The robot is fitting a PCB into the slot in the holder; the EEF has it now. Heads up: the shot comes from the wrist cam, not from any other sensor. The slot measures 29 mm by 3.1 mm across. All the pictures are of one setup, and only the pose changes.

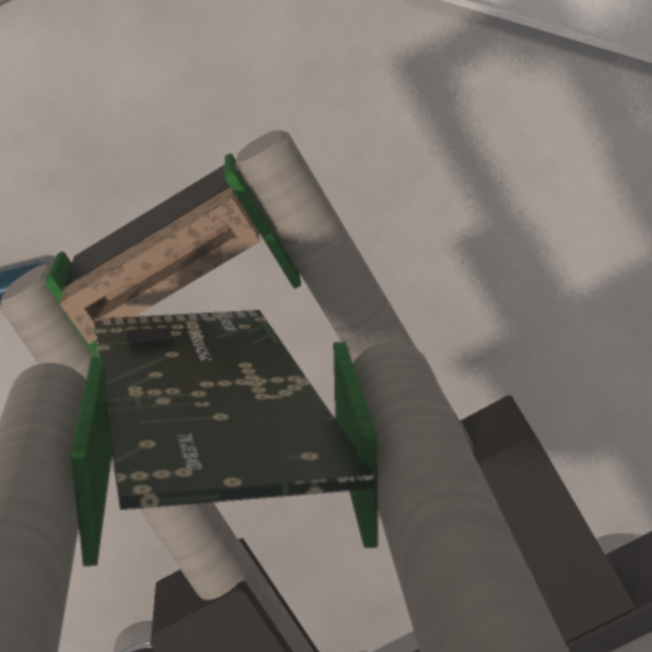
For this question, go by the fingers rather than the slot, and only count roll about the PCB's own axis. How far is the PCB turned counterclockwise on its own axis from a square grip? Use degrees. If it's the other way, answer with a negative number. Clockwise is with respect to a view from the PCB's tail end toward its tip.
-3
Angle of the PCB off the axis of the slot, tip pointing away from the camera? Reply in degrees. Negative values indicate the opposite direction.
+7
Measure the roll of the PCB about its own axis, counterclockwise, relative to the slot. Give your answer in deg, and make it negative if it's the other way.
-32
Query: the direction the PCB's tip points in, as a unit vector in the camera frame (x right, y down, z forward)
[-0.16, -0.15, 0.97]

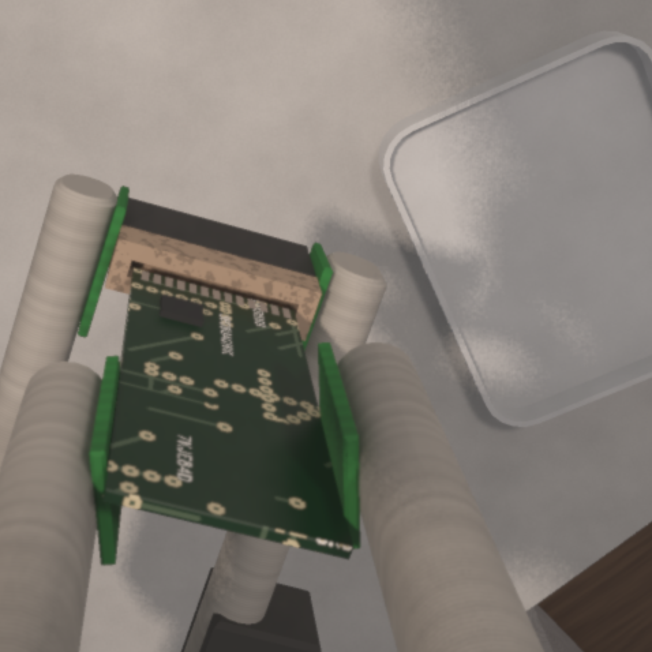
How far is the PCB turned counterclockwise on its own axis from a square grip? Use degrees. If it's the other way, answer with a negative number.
-20
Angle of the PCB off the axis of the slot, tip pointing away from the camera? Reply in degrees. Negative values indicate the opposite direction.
0
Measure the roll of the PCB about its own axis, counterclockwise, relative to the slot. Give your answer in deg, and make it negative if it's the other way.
0
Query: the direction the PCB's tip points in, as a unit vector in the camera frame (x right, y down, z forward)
[-0.03, -0.28, 0.96]
